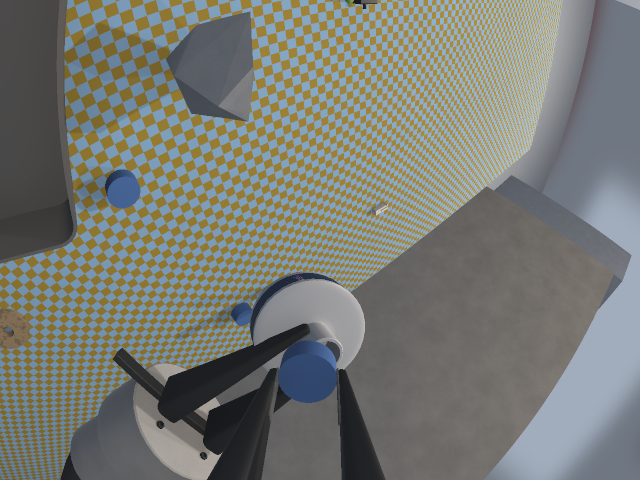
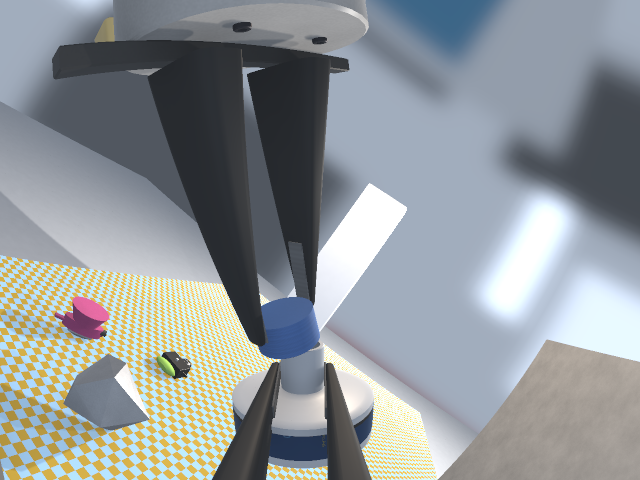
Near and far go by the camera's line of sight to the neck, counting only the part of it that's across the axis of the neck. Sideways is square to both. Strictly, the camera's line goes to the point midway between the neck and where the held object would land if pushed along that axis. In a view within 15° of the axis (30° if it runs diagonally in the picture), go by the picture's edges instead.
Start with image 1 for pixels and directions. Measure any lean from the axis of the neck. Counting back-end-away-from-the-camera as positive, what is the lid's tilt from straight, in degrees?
-9 degrees
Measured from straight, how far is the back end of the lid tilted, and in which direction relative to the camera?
9°, toward the camera
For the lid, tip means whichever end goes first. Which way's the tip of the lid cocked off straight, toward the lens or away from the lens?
Away
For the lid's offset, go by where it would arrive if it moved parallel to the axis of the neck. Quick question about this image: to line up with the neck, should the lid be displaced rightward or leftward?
It should be displaced rightward.
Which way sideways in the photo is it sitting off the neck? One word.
left
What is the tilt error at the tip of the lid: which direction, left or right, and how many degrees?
Right, 16°
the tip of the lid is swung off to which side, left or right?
right
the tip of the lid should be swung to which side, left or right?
left
